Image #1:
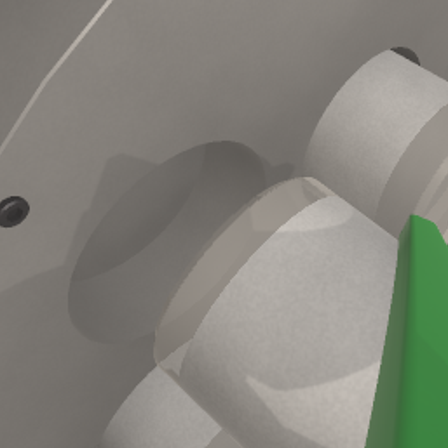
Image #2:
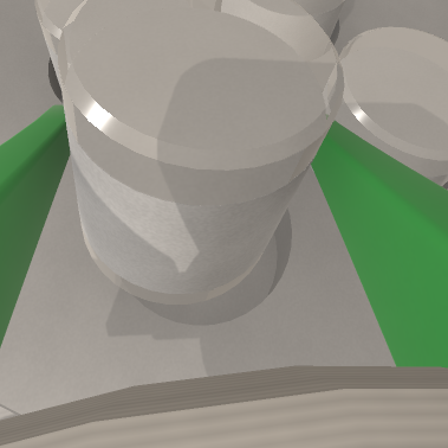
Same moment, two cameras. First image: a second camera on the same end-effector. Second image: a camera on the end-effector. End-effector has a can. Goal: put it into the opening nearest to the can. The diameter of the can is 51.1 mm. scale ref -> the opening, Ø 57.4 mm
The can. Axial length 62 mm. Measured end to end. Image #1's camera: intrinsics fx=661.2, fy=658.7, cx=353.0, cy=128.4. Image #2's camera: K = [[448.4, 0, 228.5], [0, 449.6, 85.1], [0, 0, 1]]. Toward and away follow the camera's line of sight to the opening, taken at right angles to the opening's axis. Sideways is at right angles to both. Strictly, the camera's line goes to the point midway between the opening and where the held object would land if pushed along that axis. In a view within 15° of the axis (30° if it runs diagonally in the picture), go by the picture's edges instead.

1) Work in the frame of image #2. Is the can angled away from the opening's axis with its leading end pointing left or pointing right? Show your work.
Leading end at [178, 208]
50 mm back along its center line: [200, 85]
If it were straight, that would be at [183, 107]
The difference has a component of 14.7 px right
At about 5.22 px/mm, that's 14.7 / 5.22 = 2.8 mm
Its back end leans asin(2.8 / 50) = 3° that way, so its leading end points left
Answer: Left

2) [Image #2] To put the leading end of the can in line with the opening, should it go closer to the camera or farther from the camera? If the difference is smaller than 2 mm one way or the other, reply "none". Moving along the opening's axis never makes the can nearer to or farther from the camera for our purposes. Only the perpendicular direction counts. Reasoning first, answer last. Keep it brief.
Image #2: leading end at [178, 208], opening at [202, 223]
Image #1: leading end at [239, 266], opening at [178, 243]
Let g be the gap along the axis, d the offset away from image #2's camera, and s the offset to the right in image #2
s ≈ -7.6 mm
In image #2 it looks 2.8 mm out along the axis: 0.34 g + 0.94 d + 0.07 s = 2.8
In image #1 it looks 13.2 mm out along the axis: 0.85 g + 0.45 d + 0.26 s = 13.2
Solving: g = 19.8 mm, d = -3.6 mm
Answer: Farther

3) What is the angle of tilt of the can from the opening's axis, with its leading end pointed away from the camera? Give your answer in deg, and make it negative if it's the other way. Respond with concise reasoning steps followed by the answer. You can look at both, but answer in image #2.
Leading end at [178, 208]
50 mm back along its center line: [200, 85]
If it were straight, that would be at [183, 107]
The difference has a component of 25.2 px farther from the camera
At about 4.26 px/mm, that's 25.2 / 4.26 = 5.9 mm
Its back end leans asin(5.9 / 50) = 7° that way, so its leading end points closer to the camera
Answer: -7
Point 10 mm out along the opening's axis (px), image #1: [206, 268]
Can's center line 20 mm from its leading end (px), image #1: [307, 324]
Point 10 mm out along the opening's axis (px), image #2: [204, 212]
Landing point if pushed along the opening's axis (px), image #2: [177, 232]
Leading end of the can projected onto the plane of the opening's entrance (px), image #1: [181, 217]
